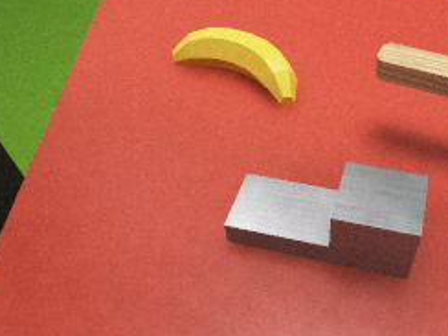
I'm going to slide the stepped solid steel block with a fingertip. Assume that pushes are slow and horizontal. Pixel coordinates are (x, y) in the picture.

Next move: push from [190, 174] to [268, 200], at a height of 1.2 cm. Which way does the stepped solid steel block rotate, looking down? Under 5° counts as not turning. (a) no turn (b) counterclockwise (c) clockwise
a
